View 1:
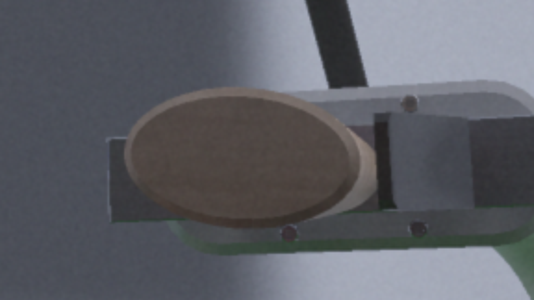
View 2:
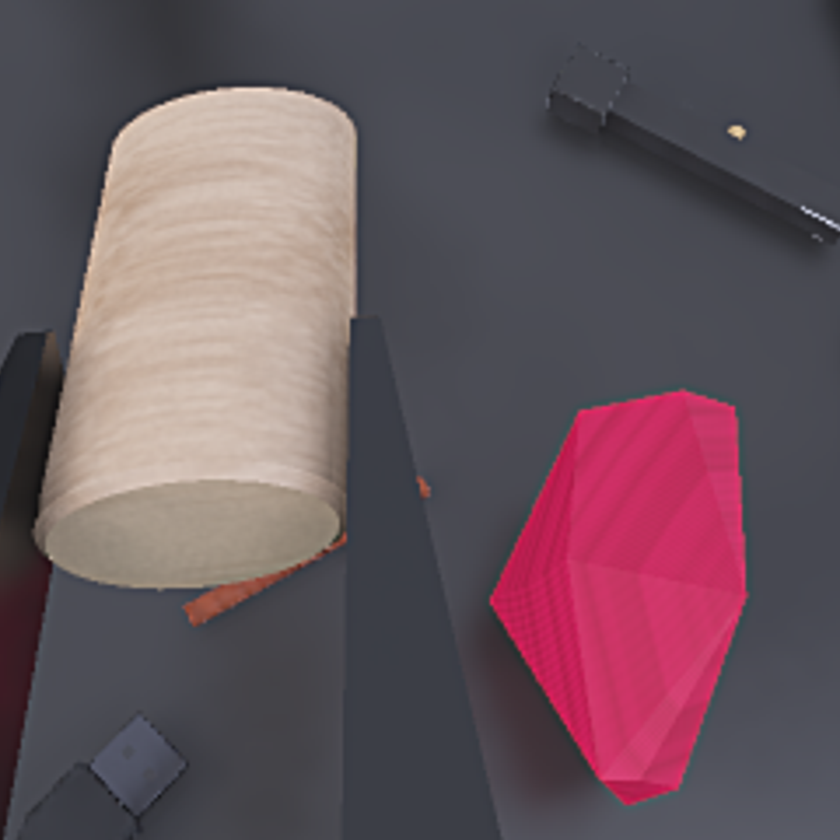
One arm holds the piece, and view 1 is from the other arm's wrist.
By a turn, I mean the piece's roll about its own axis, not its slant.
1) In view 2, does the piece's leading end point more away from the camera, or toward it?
away

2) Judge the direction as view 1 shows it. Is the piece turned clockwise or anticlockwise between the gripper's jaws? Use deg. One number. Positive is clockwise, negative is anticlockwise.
6
